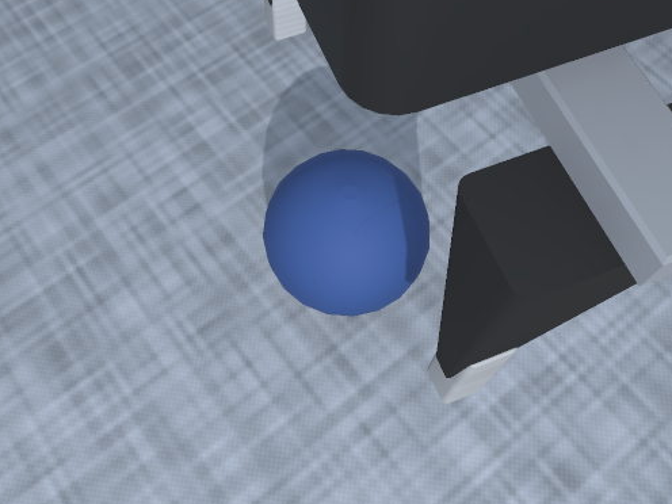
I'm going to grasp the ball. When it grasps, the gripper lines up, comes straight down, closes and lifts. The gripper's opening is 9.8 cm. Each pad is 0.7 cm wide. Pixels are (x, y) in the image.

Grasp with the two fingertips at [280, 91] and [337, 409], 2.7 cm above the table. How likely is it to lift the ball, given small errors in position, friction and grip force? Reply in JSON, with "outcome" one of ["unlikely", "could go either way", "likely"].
{"outcome": "could go either way"}
